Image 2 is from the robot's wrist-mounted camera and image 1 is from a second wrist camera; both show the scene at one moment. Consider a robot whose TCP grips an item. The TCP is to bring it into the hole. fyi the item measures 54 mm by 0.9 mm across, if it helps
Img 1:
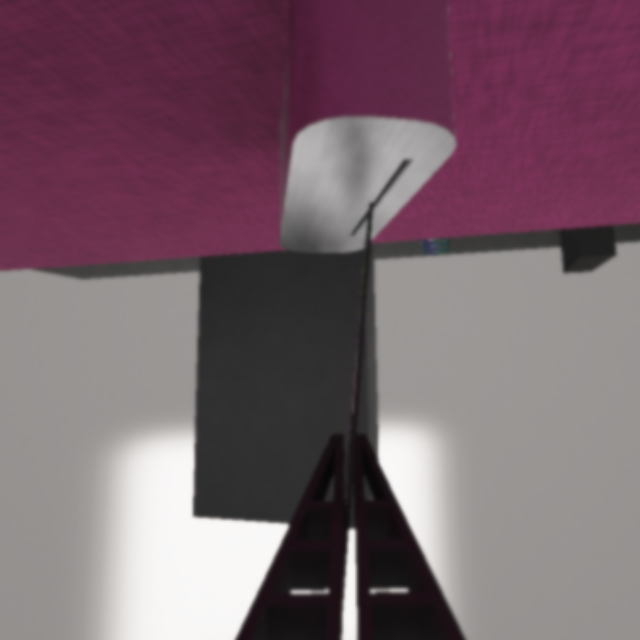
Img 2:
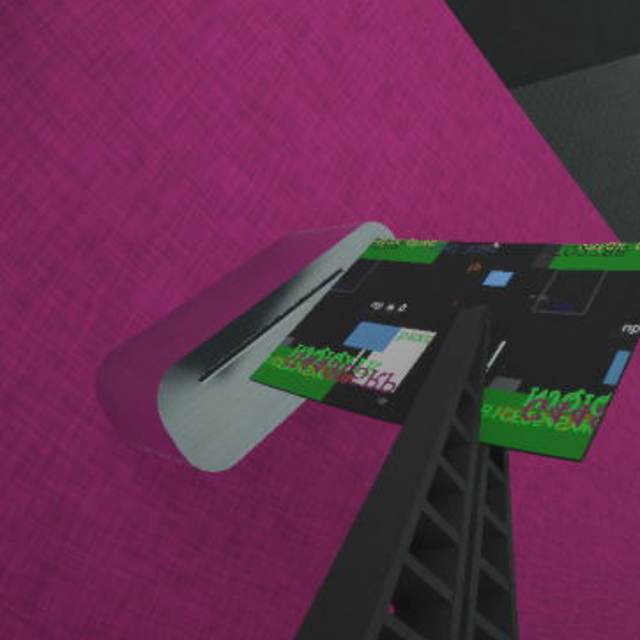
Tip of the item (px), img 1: x=366, y=244
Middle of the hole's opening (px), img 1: x=373, y=206
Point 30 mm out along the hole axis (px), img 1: x=377, y=330
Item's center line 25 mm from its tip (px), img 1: x=359, y=341
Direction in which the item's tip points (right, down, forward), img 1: [0.08, -0.97, 0.23]
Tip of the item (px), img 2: x=316, y=304
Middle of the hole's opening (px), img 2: x=276, y=321
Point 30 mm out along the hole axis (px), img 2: x=358, y=321
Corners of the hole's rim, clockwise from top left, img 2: x=202, y=376, x=339, y=269, x=341, y=273, x=204, y=380
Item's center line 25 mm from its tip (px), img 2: x=388, y=316
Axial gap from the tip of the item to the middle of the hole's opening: 7.3 mm
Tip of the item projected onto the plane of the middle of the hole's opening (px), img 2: x=298, y=305
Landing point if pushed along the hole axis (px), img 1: x=365, y=217
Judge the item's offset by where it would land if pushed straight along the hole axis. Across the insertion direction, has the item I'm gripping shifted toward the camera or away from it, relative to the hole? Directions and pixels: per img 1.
It has shifted away from the camera.
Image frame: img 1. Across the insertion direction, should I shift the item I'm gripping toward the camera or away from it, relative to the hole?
I should shift it toward the camera.
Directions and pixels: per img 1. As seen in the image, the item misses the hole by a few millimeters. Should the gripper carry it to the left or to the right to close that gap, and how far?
To the right, 2.1 mm
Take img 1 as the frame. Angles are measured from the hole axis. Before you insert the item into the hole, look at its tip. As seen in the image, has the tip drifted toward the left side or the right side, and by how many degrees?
The right side, 5 degrees
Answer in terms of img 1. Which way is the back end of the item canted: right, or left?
It's canted left.
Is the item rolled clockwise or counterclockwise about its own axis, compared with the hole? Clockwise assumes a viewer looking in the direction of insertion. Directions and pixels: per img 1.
Counterclockwise
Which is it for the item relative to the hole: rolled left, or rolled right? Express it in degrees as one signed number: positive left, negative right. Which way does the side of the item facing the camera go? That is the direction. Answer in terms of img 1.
10
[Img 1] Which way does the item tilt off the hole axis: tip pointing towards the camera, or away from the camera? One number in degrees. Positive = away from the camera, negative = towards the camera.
5
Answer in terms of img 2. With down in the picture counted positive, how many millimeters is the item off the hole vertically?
-4.2 mm
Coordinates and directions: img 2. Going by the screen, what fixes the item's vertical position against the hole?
Bring it lower
